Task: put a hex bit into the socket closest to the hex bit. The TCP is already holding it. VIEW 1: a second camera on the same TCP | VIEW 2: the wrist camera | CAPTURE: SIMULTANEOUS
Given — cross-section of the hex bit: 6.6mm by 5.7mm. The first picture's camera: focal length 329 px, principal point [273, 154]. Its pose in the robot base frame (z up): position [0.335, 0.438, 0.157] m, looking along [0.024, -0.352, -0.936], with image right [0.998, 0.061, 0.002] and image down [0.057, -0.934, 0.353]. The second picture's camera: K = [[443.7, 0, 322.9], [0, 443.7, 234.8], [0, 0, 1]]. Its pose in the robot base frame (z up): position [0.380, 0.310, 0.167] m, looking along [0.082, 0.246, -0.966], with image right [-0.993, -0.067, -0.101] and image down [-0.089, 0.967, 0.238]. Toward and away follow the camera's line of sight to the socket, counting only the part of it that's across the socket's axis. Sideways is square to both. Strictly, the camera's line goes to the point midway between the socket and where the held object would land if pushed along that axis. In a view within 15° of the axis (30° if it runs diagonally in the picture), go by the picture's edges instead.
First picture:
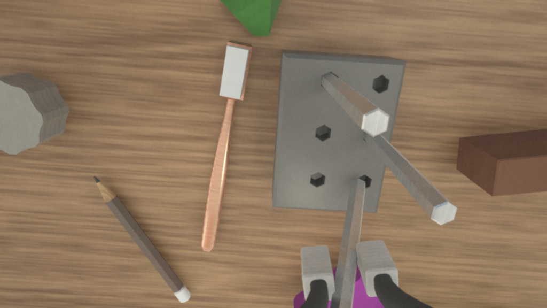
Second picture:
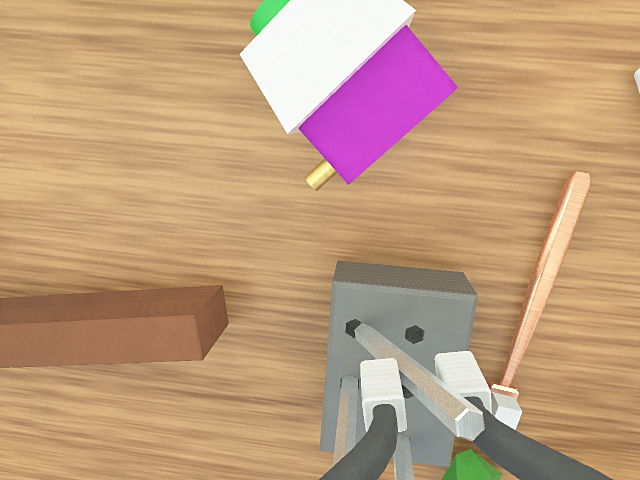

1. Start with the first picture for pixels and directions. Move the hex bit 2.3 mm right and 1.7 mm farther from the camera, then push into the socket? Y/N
No. Swing the hex bit's rear end 21° right, pivoting on its tip. Twist it 13° clockwise, as seen from its rear end. Then make that move, and push it straight in.
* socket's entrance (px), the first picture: [363, 182]
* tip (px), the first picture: [358, 183]
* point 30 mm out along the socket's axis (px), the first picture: [385, 219]
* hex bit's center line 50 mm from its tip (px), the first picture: [345, 278]
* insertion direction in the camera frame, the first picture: [0.00, -0.35, 0.94]
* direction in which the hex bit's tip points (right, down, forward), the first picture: [0.29, -0.52, 0.80]
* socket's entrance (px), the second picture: [354, 328]
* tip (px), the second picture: [362, 332]
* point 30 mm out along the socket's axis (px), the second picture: [351, 376]
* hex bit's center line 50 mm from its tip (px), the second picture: [424, 385]
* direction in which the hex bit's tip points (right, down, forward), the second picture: [-0.20, -0.03, 0.98]
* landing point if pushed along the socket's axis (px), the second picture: [362, 329]
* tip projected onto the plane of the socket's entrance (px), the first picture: [357, 181]
